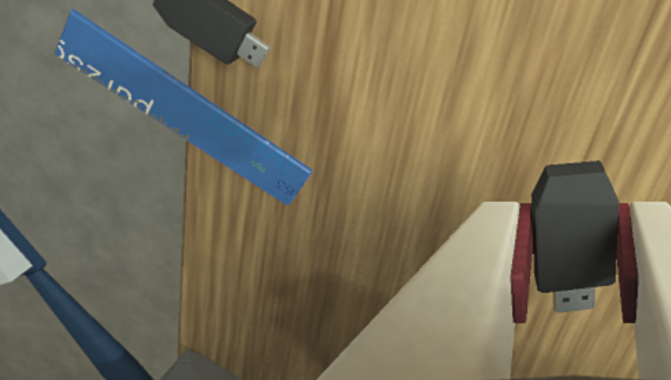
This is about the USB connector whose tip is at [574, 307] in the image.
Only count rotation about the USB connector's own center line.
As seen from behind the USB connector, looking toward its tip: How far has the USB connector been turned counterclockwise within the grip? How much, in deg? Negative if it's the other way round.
10

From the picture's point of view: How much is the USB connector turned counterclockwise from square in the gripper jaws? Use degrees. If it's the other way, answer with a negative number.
10

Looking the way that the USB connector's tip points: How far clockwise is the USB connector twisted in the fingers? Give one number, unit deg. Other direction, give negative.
-10

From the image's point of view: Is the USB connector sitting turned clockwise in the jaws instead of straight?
No
